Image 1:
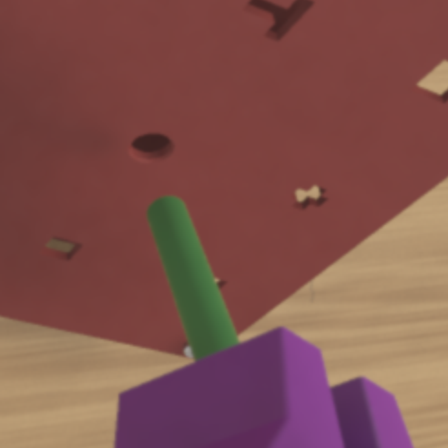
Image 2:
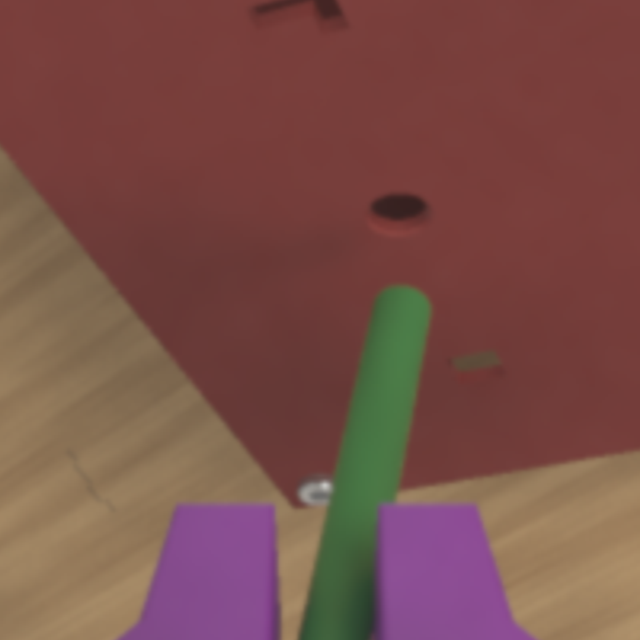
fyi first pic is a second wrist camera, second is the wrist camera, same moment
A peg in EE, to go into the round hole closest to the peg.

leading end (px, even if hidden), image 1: x=165, y=209
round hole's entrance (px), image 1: x=151, y=148
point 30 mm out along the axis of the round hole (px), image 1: x=175, y=349
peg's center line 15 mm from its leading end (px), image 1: x=193, y=286
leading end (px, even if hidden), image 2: x=402, y=304
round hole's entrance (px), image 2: x=398, y=215
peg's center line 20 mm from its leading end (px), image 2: x=370, y=460
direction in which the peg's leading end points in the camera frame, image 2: [0.16, -0.67, 0.72]
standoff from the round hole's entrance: 10.8 mm
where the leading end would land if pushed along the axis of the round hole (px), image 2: x=399, y=208
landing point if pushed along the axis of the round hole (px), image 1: x=157, y=145
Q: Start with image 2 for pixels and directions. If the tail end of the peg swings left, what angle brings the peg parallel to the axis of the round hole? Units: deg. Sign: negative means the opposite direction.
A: -8
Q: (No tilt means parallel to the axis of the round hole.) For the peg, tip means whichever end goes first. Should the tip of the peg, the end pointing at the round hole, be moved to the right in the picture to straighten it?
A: No
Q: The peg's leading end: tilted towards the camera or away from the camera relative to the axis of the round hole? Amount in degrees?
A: 17° away
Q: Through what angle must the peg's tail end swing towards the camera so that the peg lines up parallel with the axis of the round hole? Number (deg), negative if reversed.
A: -17
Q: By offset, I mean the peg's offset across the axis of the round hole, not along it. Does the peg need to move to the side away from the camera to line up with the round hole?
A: Yes
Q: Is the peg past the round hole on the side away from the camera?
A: No
